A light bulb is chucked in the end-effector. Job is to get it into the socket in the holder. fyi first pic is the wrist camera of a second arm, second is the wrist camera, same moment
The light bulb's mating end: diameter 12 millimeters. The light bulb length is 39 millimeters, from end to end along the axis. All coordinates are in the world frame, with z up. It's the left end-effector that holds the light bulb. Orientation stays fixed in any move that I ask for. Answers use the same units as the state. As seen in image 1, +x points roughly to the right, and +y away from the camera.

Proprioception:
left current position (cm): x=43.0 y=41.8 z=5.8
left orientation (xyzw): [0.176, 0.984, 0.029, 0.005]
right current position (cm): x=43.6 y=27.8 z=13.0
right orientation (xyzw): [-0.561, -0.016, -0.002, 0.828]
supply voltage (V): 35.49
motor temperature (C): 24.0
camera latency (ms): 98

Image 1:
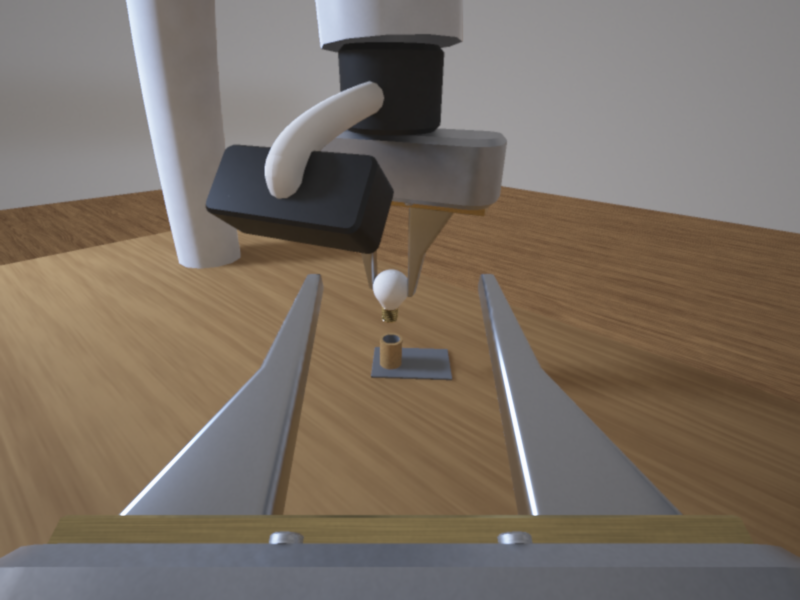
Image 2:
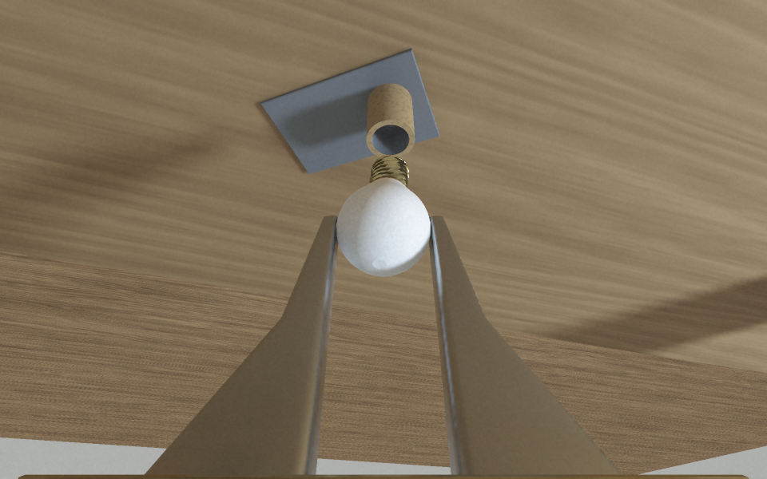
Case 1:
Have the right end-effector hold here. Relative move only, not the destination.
x=0.0 y=0.0 z=0.0

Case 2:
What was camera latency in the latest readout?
98 ms
